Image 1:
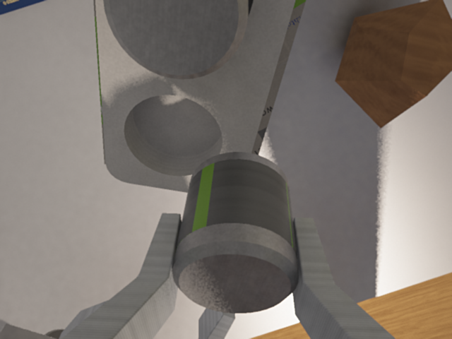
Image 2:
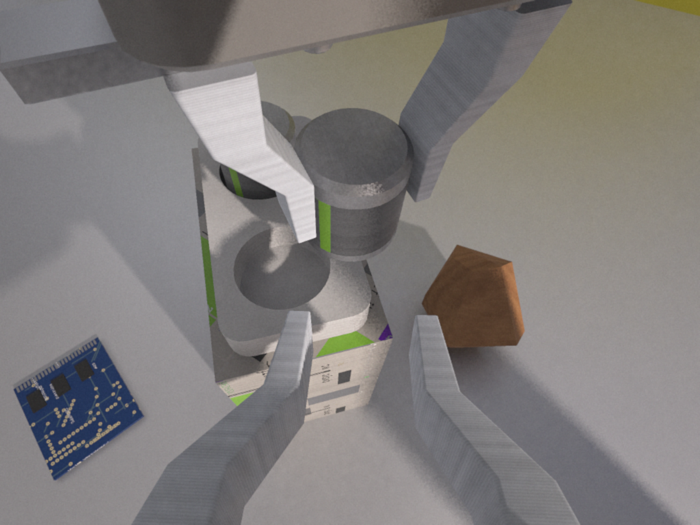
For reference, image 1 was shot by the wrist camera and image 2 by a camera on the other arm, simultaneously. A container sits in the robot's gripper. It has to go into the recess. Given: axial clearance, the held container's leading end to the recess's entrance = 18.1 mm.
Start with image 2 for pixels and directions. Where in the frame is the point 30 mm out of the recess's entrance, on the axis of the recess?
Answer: (272, 214)
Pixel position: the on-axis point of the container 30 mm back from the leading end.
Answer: (353, 158)
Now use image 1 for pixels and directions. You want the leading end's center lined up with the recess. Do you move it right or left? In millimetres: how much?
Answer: Left, 23.9 mm
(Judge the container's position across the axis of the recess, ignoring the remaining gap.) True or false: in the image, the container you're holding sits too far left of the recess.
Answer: False
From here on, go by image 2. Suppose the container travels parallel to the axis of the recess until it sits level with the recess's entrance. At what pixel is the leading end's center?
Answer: (347, 253)
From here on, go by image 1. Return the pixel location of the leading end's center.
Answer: (239, 186)
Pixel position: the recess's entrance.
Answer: (173, 139)
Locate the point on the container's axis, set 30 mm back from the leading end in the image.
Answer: (235, 268)
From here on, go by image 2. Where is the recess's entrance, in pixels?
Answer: (282, 265)
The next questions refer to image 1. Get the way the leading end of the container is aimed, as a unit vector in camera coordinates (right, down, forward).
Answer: [0.06, -0.66, 0.74]
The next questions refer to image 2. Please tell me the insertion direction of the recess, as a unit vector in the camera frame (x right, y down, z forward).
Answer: [-0.04, 0.52, 0.86]
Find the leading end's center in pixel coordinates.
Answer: (349, 223)
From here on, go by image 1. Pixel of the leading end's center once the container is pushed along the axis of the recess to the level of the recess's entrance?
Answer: (240, 151)
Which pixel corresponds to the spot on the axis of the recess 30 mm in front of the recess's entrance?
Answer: (156, 200)
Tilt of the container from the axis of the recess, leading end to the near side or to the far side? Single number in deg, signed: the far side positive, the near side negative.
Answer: -1
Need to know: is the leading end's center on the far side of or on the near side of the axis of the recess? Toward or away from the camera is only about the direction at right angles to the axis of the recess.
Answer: Far side
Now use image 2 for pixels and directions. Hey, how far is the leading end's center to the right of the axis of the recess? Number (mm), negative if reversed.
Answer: 23.7
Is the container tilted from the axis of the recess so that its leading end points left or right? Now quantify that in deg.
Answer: 0°
